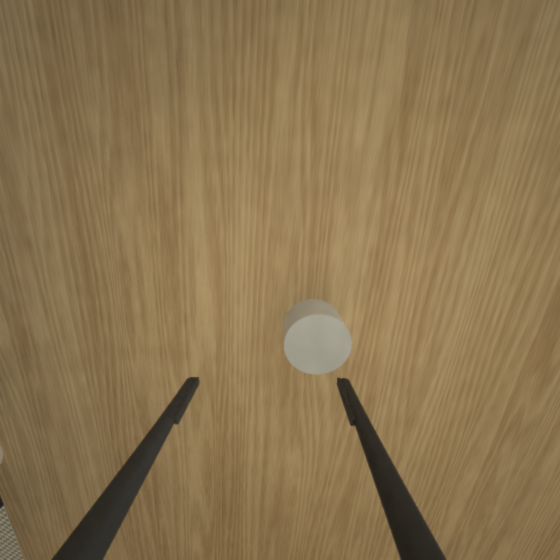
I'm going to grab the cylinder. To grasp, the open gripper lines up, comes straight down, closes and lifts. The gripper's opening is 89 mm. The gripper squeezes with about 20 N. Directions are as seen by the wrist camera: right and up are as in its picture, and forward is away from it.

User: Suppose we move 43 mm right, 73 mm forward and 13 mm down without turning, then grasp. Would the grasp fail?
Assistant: Yes.

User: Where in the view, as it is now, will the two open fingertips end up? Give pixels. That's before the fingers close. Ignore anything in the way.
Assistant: (270, 358) and (360, 358)
